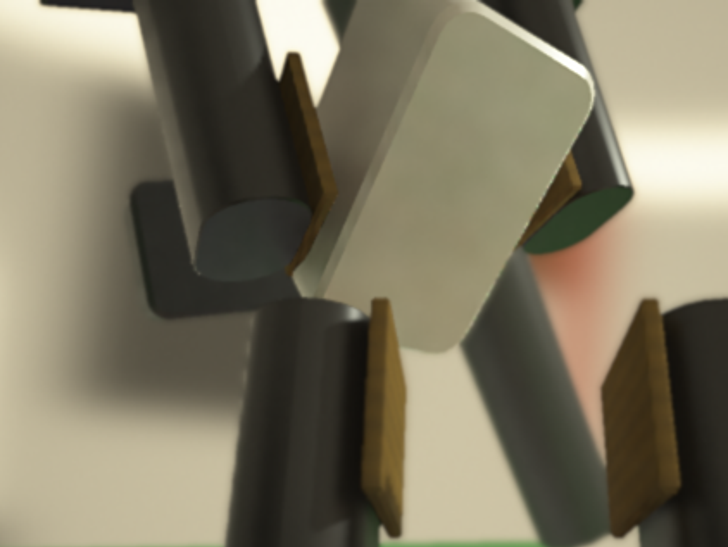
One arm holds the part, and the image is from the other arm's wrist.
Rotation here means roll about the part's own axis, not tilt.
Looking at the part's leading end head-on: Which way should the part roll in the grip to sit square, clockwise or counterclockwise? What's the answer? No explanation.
counterclockwise
